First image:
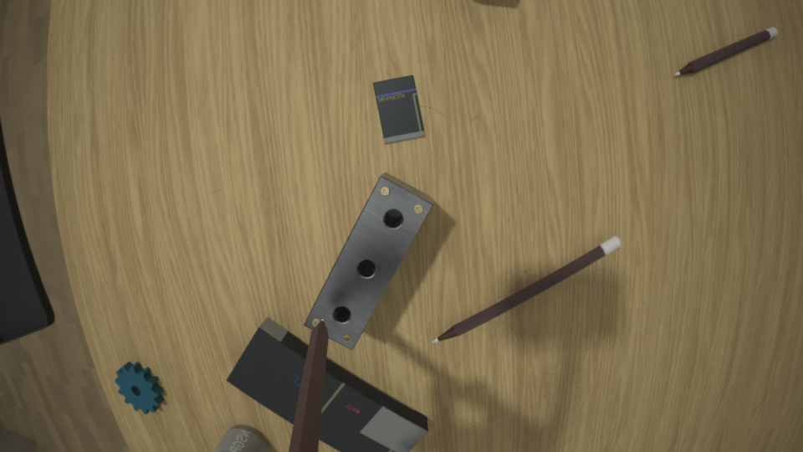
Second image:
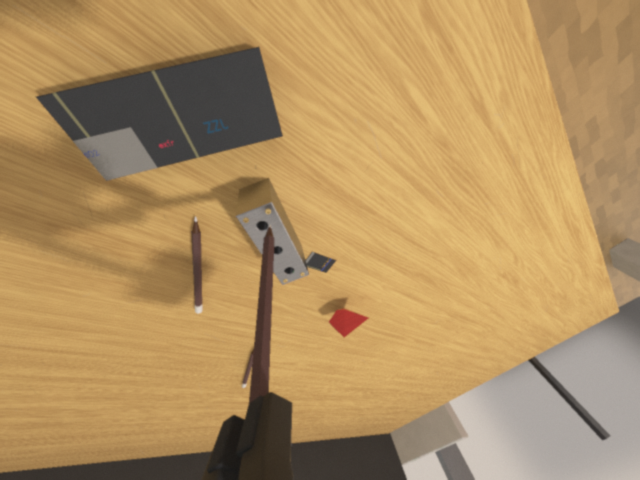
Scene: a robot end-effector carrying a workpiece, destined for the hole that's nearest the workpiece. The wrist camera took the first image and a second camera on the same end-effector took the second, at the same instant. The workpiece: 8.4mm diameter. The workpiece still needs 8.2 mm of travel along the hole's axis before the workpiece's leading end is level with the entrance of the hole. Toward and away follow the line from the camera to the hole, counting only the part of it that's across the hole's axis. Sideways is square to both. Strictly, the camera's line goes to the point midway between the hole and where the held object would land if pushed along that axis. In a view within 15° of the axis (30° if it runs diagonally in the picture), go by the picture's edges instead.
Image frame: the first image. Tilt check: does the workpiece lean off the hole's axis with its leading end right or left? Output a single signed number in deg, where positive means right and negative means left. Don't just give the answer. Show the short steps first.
Leading end at [322, 319]
50 mm back along its center line: [314, 370]
If it were straight, that would be at [297, 368]
The difference has a component of 16.1 px right
At about 2.62 px/mm, that's 16.1 / 2.62 = 6.1 mm
Its tail end leans asin(6.1 / 50) = 7° that way, so its leading end points left
So: -7

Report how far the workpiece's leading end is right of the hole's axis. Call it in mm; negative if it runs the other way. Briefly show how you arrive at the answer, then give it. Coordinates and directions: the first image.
Leading end at [322, 319], hole at [341, 315]
Gap along the axis ≈ 8.2 mm
Pushed straight in, it lands at [325, 313]
Its miss has a component of 15.4 px left
Scale that way ≈ 1.96 px/mm
Offset = 15.4 / 1.96 = 7.9 mm
So: -7.9
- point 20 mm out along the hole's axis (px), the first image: [335, 330]
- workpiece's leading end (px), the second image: [270, 224]
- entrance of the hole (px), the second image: [262, 226]
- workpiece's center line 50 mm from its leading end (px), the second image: [266, 278]
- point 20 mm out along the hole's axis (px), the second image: [263, 241]
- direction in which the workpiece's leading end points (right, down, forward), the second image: [-0.12, -0.67, 0.73]
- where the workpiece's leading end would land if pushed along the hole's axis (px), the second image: [269, 219]

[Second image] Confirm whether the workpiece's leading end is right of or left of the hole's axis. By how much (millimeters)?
right, 5.8 mm

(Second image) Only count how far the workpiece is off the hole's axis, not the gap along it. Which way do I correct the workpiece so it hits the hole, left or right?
left

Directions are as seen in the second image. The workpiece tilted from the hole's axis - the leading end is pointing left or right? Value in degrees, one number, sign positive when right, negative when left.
5

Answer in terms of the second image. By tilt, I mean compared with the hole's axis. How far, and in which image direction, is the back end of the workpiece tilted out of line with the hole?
5° to the left
